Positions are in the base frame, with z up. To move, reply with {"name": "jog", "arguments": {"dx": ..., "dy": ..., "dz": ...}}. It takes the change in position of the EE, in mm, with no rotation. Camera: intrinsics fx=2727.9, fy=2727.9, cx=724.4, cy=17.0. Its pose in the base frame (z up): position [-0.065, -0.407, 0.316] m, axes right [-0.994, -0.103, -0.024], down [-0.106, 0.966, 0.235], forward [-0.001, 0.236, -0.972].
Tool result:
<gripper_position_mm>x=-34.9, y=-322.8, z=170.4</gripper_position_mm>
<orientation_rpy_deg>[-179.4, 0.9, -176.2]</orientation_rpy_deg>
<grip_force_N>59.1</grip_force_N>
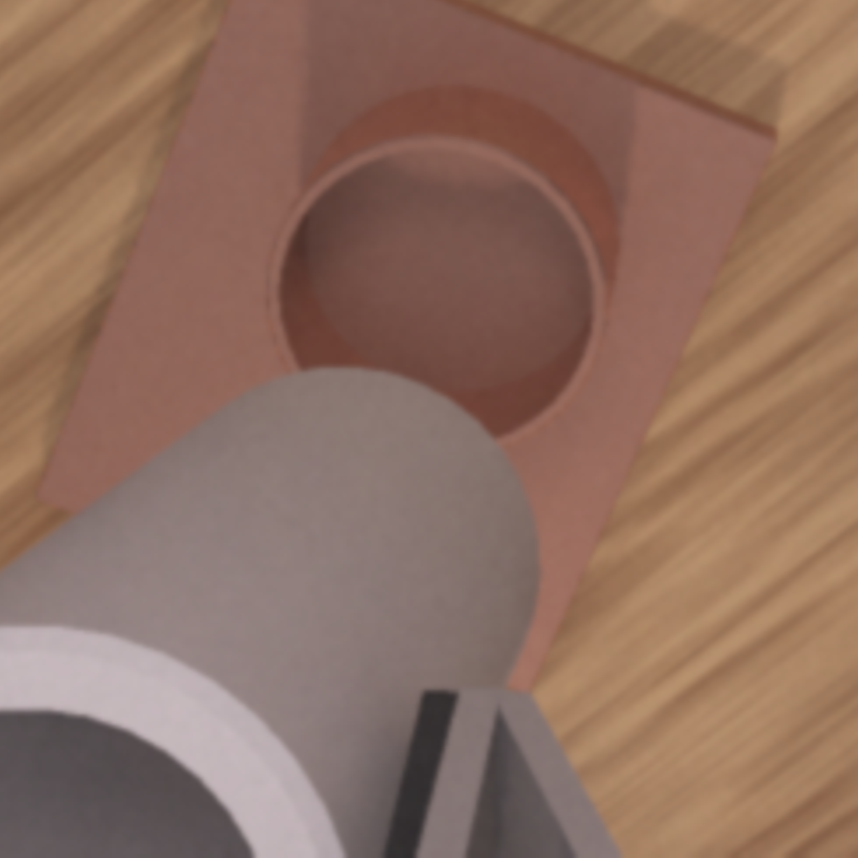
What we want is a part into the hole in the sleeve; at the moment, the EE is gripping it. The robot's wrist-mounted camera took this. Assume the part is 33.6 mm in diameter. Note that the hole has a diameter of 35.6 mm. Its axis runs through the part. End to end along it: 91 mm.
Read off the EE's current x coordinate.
-34.9 mm

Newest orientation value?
[-179.4, 0.9, -176.2]

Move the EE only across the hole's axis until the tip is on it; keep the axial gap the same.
{"name": "jog", "arguments": {"dx": 1.6, "dy": 4.3, "dz": 0.0}}
